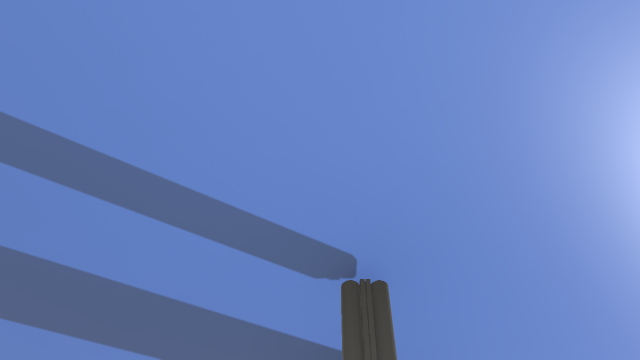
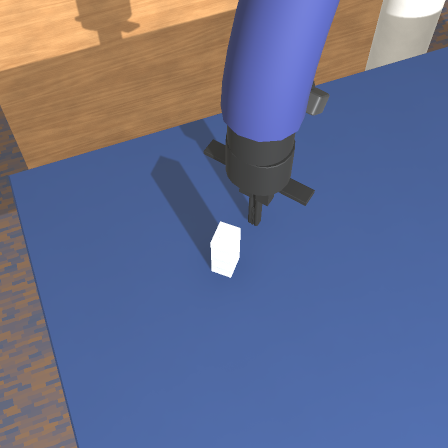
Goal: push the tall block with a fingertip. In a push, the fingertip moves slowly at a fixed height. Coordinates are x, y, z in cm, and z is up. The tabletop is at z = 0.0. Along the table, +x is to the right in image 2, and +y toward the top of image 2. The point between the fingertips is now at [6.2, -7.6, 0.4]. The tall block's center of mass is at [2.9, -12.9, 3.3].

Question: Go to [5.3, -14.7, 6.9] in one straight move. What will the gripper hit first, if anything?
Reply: Nothing
